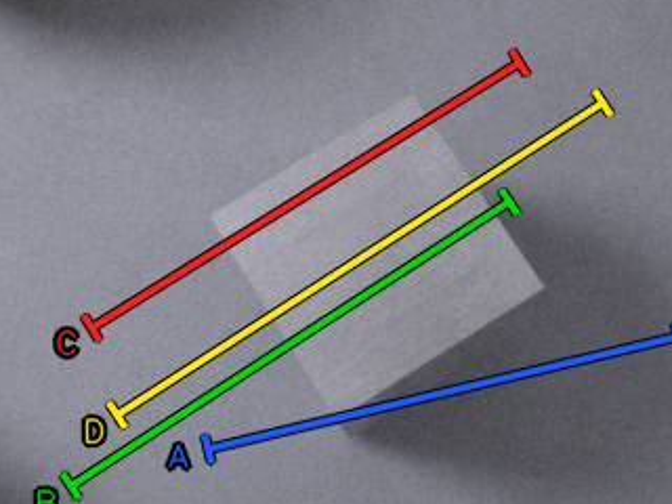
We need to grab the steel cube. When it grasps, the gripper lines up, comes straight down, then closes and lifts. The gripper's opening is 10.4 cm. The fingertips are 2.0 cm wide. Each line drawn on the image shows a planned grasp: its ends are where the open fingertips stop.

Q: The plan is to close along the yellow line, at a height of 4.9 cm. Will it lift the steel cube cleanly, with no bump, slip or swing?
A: No.
